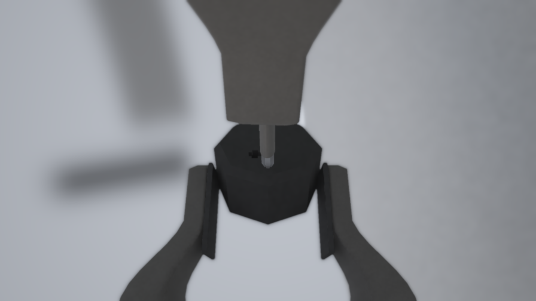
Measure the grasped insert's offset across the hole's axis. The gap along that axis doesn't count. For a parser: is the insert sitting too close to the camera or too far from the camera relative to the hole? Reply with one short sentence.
It is too close to the camera.
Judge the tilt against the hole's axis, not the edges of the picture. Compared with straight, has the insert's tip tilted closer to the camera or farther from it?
Closer to the camera.
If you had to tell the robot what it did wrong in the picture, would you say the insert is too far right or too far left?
I'd say it's too far right.
